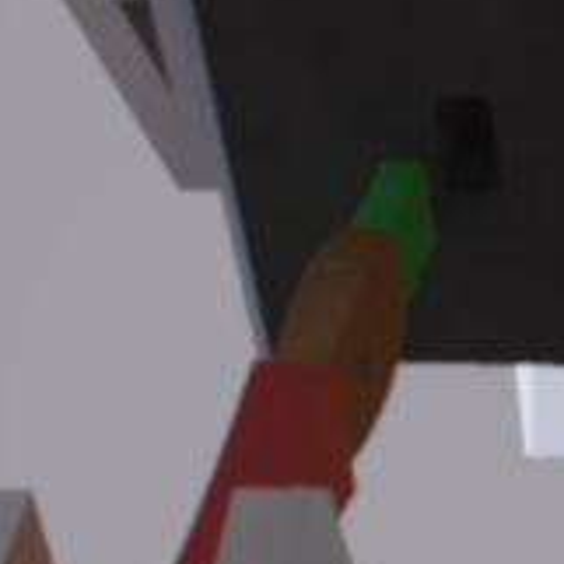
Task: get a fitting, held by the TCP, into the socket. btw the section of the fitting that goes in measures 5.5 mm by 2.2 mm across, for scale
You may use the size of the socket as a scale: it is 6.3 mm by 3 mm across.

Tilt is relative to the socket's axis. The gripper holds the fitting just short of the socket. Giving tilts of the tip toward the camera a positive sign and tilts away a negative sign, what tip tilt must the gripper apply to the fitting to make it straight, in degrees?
-2°
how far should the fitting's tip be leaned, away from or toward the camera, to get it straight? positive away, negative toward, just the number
+2°
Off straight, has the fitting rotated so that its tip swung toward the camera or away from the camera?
Toward the camera
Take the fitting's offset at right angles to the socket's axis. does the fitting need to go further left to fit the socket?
no
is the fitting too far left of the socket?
yes
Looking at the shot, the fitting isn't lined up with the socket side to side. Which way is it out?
Left
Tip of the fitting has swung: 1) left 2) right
2
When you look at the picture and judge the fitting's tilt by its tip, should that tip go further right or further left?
The tip should go further left.
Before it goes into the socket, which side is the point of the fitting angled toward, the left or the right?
It's angled toward the right.
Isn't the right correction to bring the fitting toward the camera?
Yes
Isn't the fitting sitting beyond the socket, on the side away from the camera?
Yes
